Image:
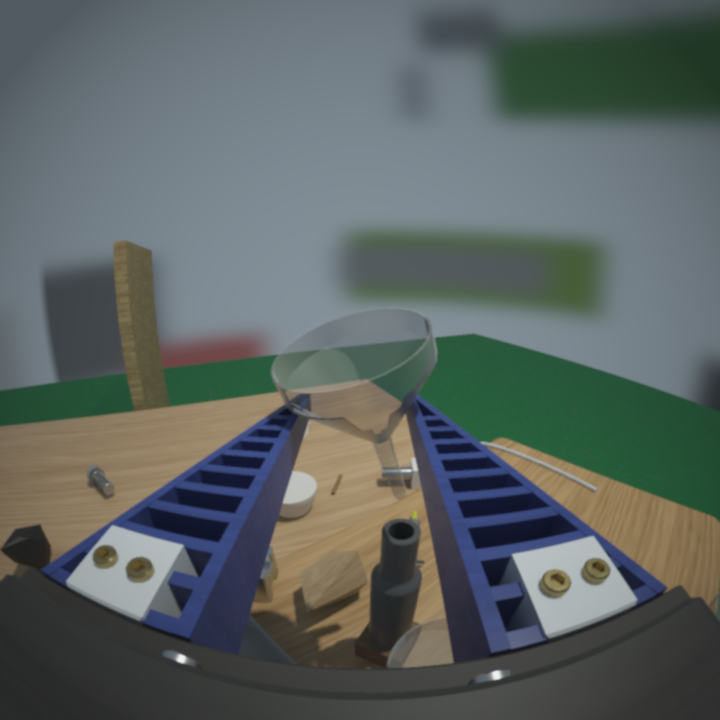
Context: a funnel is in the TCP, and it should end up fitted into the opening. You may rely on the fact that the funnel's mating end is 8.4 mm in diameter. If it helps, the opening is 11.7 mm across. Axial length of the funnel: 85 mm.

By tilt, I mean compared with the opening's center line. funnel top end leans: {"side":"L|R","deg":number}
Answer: {"side":"L","deg":14}
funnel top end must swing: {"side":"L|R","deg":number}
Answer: {"side":"R","deg":14}
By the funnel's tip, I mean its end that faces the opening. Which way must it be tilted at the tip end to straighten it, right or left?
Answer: left
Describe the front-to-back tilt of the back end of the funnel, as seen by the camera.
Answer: Leaning toward the camera
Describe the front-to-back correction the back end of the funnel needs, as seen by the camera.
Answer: Leaning away from the camera
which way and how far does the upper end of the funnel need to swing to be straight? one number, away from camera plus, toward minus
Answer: +15°
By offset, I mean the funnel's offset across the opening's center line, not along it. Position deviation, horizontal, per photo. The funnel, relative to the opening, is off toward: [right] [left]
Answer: Left
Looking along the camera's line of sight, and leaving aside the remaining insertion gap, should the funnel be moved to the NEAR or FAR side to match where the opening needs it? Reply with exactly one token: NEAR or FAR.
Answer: NEAR
